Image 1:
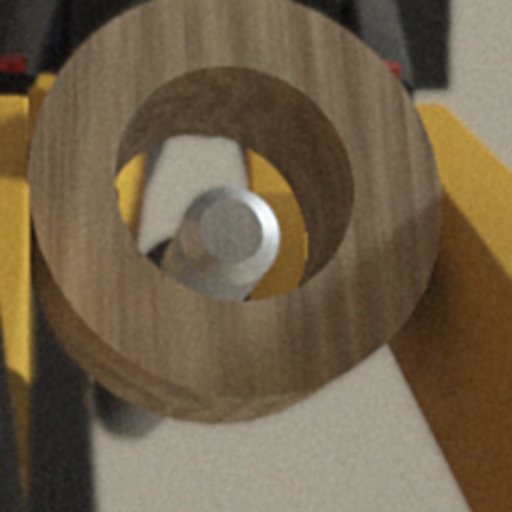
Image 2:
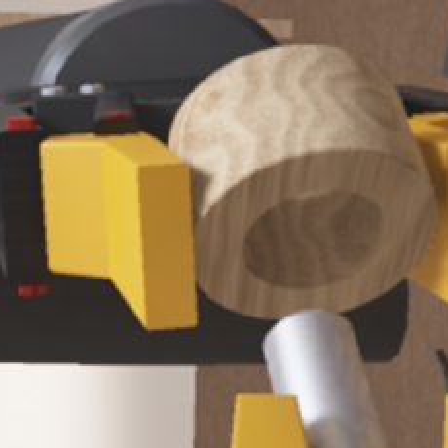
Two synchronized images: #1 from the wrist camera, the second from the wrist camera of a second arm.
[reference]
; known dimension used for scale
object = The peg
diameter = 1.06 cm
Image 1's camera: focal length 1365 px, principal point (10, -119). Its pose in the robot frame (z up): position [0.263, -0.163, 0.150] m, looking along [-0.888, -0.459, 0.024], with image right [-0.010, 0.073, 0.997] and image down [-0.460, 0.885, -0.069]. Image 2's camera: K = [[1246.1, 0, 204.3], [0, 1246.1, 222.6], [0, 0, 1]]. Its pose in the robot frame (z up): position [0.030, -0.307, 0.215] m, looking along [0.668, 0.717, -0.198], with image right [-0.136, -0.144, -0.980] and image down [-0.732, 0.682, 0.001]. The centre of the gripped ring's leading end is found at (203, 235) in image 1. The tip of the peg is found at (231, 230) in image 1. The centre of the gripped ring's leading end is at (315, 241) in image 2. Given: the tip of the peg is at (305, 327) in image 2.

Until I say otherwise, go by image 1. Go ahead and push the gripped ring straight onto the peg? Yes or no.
No. Shift the gripped ring 5.4 mm right and 4.4 mm up in the image. Then push it straight on.

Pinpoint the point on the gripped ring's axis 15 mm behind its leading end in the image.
(225, 194)

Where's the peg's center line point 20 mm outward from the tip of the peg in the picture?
(262, 180)

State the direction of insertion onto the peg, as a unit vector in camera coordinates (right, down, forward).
[0.00, 0.46, 0.89]

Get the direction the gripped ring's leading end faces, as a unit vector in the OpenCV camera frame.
[0.00, 0.46, 0.89]

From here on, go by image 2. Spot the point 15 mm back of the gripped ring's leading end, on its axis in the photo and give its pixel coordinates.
(292, 160)

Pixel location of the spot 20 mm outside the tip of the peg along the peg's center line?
(274, 204)

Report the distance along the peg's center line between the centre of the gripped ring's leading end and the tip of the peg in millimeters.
17.2 mm

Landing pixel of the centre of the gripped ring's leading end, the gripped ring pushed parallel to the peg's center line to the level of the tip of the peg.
(344, 347)

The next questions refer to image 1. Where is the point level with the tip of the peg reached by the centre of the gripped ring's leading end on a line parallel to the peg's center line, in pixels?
(182, 273)
